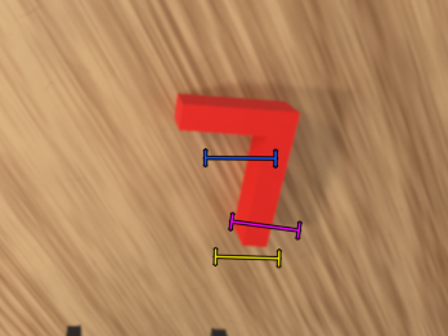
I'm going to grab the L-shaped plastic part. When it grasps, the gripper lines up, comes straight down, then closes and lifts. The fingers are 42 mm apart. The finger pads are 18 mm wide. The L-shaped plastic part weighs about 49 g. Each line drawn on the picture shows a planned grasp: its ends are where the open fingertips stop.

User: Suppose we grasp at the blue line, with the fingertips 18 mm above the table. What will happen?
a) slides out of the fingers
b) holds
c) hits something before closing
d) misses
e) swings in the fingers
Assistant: c
